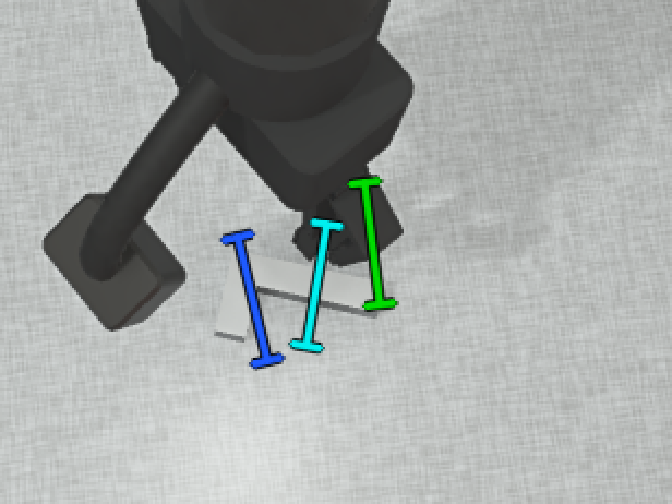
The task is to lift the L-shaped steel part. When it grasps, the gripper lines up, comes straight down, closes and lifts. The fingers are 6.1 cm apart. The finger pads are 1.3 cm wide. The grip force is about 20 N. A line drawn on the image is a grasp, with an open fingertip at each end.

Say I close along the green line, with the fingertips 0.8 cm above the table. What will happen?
A finger hits the L-shaped steel part on the way in.
